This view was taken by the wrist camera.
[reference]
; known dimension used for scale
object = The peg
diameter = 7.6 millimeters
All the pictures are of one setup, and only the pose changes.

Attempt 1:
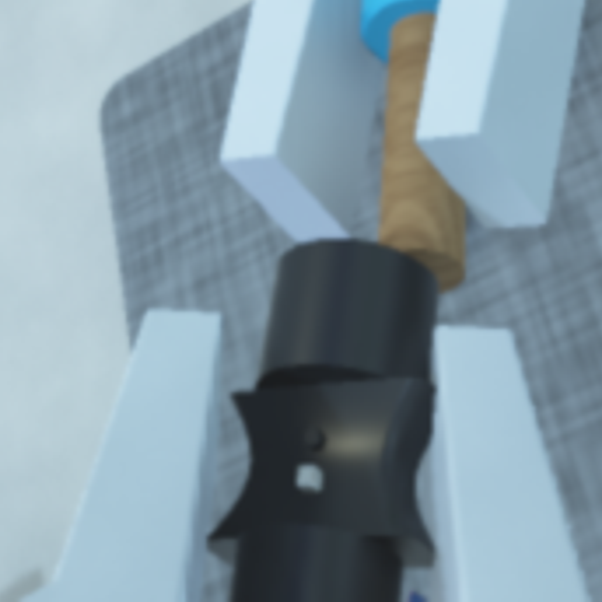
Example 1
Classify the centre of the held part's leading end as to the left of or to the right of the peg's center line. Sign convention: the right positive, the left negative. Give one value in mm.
-5.3

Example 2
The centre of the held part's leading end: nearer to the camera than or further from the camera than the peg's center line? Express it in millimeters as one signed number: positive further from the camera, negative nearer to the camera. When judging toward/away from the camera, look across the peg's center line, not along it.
-2.8

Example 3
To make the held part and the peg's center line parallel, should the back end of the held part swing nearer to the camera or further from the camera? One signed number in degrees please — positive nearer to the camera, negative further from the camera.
3

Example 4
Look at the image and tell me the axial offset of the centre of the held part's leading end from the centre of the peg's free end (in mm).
2.3 mm

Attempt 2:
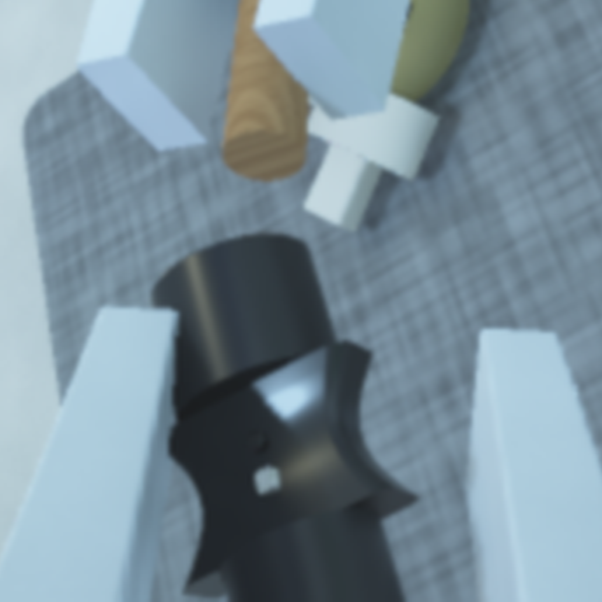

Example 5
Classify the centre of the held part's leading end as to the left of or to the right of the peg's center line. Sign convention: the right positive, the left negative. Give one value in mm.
-1.9

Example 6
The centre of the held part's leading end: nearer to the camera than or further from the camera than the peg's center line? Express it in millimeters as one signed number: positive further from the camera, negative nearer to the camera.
-1.0

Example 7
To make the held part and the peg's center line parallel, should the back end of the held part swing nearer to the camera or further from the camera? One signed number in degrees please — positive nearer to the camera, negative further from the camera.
6

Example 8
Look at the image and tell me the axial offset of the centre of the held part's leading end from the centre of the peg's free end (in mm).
12.4 mm

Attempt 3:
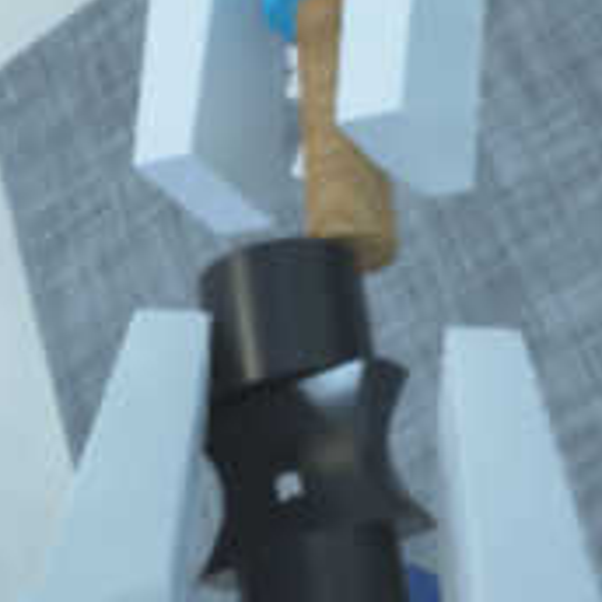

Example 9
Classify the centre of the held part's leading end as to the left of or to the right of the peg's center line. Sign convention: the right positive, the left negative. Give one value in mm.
-6.4

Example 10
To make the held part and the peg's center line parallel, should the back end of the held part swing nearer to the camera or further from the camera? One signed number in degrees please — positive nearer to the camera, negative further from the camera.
5

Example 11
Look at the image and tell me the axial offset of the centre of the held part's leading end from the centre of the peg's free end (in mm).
1.0 mm

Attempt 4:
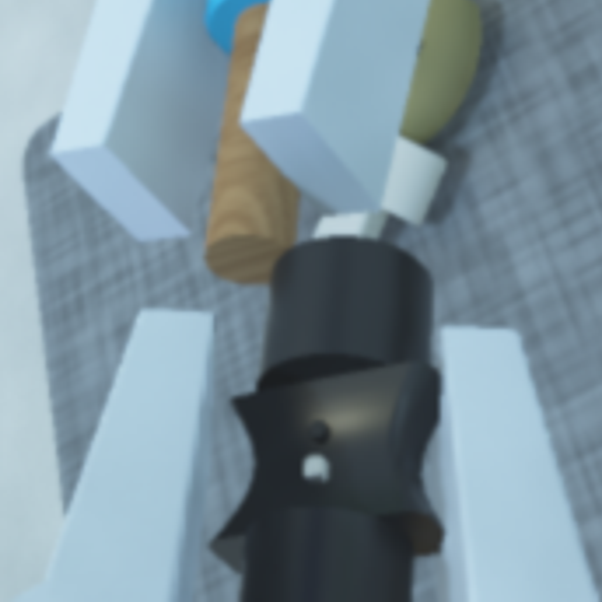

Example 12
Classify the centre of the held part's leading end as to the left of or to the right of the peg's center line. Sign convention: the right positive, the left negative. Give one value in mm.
8.7

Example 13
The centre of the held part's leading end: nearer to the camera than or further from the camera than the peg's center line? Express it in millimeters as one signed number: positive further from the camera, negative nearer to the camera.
1.1

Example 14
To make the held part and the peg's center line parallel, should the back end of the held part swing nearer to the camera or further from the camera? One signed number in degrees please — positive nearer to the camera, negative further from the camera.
0

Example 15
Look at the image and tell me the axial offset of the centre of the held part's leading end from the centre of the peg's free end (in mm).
0.4 mm

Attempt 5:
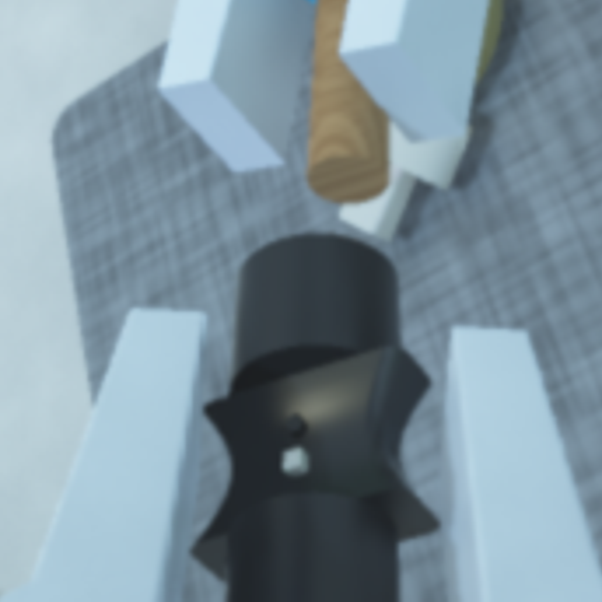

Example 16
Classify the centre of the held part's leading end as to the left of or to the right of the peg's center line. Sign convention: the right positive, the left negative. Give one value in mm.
-2.3

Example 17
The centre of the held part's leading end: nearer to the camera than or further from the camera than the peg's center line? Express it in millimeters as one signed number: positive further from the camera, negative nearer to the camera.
-2.1

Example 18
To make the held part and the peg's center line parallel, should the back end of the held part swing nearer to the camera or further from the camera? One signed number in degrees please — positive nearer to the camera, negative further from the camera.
-4

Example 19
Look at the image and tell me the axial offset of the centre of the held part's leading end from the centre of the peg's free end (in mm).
11.5 mm
